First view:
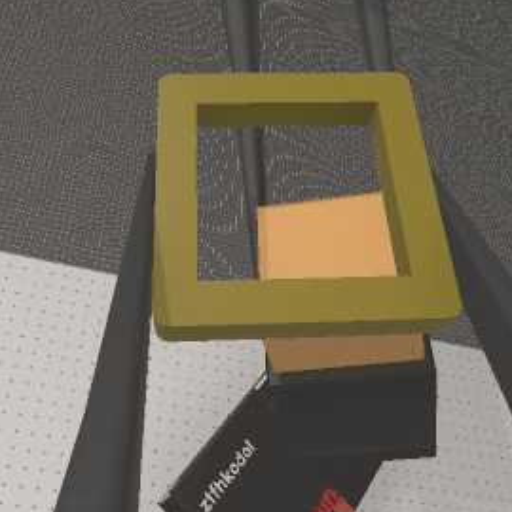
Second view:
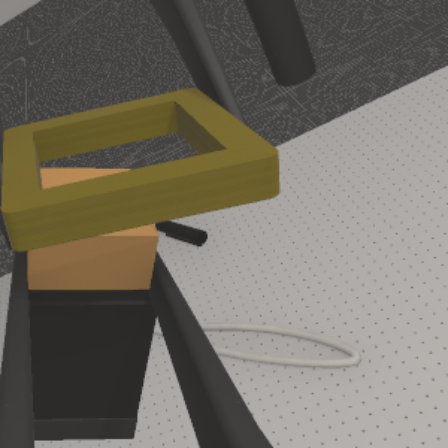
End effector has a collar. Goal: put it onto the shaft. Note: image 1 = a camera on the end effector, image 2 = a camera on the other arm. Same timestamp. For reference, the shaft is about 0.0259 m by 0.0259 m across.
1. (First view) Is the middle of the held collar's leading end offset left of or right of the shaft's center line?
left
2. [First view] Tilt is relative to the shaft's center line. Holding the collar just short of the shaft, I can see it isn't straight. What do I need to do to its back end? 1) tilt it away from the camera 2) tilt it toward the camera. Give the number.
1
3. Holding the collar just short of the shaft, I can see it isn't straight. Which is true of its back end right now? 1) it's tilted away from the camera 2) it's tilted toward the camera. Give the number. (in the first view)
2
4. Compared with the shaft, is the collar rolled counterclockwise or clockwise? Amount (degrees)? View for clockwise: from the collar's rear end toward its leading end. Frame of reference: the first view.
counterclockwise, 1°
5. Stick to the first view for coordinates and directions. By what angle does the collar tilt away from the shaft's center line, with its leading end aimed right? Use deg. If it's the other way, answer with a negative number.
-13
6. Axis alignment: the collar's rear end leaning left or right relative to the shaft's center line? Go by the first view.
right
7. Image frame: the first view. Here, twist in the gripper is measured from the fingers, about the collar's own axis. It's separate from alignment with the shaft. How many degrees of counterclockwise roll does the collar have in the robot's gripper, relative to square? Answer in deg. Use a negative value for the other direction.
0
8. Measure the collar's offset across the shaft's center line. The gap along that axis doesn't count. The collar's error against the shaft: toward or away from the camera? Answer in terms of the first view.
Away
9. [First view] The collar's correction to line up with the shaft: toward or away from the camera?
Toward
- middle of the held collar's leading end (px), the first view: (291, 204)
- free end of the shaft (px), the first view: (331, 254)
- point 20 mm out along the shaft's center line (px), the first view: (318, 187)
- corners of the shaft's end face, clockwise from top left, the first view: (265, 208), (386, 193), (408, 308), (270, 322)
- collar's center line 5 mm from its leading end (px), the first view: (294, 190)
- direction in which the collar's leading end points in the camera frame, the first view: [-0.05, 0.58, 0.81]
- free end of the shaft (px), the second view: (87, 193)
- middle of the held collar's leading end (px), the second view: (121, 174)
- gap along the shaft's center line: 8 mm
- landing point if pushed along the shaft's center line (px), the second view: (117, 207)
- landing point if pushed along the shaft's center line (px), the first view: (297, 230)
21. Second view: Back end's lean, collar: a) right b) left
b
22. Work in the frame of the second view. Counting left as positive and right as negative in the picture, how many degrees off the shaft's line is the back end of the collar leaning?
15°
